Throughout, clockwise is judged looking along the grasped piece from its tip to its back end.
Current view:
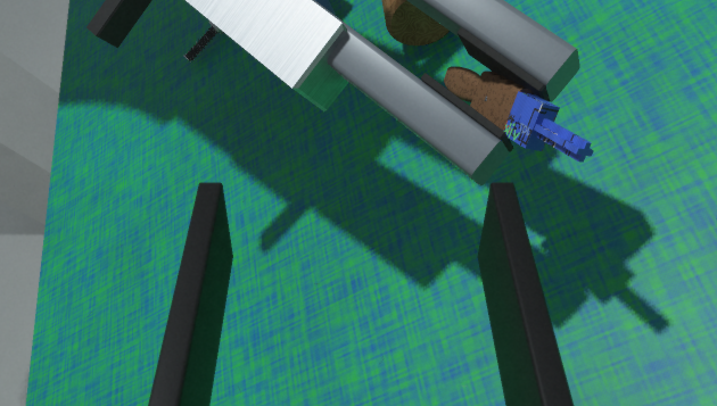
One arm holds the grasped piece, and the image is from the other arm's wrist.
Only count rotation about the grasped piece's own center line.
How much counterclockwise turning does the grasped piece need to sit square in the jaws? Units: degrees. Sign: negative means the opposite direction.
-25
